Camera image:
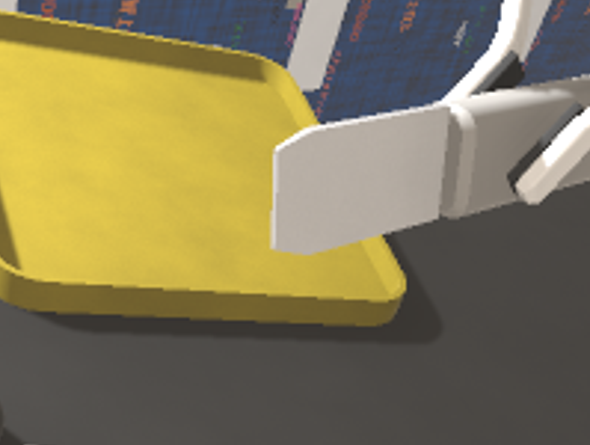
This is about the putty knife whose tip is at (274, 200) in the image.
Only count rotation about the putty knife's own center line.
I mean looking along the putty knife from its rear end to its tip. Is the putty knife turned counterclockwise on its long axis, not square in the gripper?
No
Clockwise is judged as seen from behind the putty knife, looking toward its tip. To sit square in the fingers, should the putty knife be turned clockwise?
No
